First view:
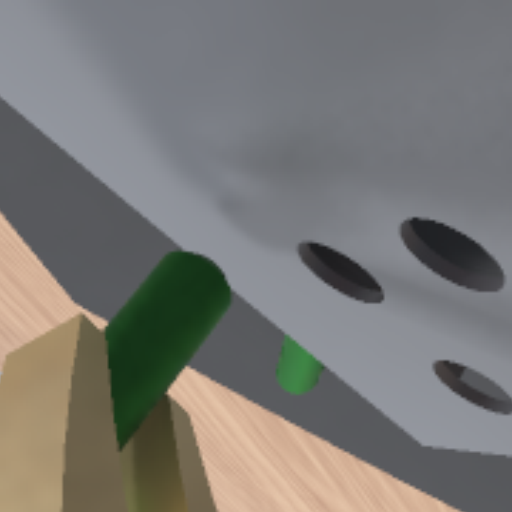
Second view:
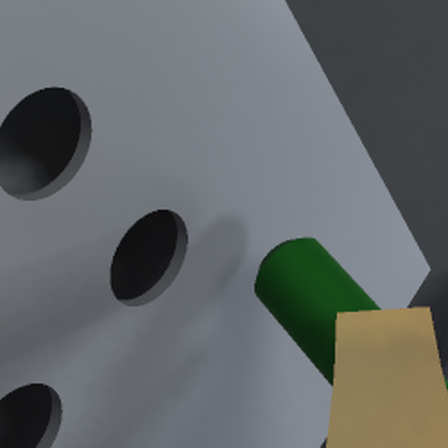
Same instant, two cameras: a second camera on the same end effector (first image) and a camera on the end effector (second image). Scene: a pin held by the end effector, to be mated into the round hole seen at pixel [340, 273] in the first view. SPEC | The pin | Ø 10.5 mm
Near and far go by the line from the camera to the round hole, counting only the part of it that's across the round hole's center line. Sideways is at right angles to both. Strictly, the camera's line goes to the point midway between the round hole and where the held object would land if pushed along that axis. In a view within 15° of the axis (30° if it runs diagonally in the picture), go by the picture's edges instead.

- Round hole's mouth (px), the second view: (150, 258)
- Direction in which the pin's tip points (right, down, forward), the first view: [0.59, -0.55, 0.59]
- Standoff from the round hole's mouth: 8 mm
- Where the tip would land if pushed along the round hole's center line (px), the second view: (235, 238)
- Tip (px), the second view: (280, 260)
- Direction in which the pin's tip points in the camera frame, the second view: [-0.60, -0.55, 0.58]
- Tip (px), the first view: (203, 273)
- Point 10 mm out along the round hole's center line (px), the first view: (296, 339)
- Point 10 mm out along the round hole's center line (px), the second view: (207, 289)
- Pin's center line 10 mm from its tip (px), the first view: (160, 328)
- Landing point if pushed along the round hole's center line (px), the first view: (238, 223)
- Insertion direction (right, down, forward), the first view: [0.60, -0.73, 0.32]
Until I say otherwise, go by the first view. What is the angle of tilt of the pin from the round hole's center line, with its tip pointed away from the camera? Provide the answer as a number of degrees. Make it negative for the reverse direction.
18.9
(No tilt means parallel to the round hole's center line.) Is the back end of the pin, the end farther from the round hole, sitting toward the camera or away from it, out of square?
Toward the camera
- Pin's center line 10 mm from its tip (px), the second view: (326, 313)
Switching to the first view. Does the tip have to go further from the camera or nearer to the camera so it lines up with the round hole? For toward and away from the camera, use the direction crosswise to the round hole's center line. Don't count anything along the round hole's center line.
Nearer
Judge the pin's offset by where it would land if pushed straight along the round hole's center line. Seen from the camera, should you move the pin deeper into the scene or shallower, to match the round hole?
Shallower
